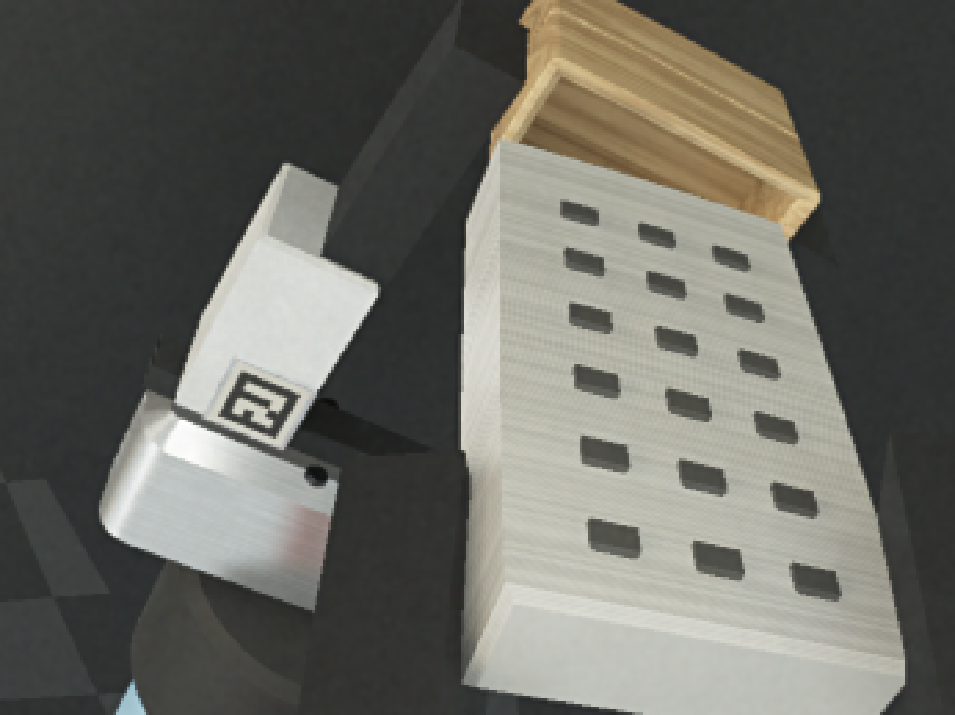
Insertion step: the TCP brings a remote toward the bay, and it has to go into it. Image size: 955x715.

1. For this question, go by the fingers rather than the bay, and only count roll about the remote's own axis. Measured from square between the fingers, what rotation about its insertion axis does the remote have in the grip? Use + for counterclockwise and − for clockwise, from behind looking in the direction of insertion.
-25°
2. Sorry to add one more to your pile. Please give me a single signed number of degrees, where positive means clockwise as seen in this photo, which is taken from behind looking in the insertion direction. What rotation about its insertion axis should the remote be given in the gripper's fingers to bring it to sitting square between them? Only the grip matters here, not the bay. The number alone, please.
-25
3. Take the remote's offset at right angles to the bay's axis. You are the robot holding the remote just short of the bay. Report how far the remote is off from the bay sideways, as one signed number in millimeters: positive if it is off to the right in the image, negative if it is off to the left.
-5.8 mm
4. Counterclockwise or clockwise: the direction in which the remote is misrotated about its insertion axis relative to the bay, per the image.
counterclockwise
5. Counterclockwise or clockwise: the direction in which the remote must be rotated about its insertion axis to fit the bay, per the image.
clockwise
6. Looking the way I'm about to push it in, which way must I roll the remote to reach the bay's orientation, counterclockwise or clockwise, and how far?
Clockwise, 9°.
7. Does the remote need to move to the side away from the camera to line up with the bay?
Yes
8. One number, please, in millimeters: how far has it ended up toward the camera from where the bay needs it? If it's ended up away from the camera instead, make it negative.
+3.7 mm
